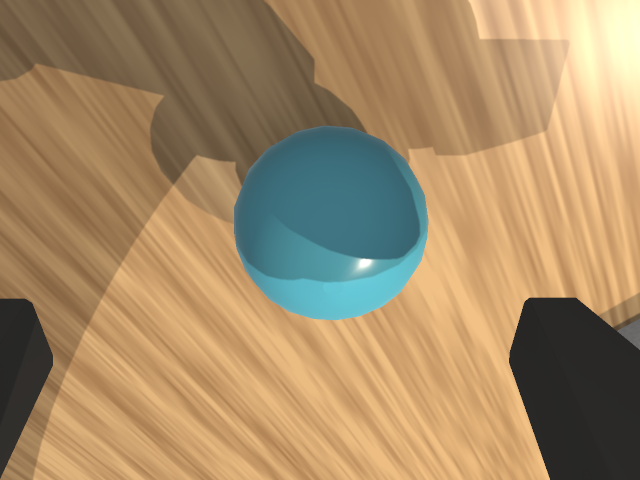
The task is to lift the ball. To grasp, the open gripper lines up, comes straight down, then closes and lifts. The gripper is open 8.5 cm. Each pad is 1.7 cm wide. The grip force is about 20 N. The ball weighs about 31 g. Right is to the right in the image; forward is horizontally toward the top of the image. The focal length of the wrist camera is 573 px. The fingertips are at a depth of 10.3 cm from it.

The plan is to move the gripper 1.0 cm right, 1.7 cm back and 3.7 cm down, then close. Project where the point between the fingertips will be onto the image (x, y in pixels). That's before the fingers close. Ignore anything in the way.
(331, 270)

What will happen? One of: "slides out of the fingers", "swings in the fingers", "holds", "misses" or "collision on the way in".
holds

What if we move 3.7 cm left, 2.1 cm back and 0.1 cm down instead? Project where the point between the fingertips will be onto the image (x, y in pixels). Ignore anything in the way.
(103, 400)

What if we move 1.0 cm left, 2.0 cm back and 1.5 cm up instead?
(224, 471)
